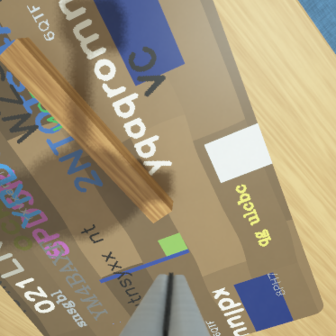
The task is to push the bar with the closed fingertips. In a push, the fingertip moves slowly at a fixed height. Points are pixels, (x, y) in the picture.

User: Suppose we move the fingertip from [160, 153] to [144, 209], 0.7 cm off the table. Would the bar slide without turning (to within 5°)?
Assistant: No
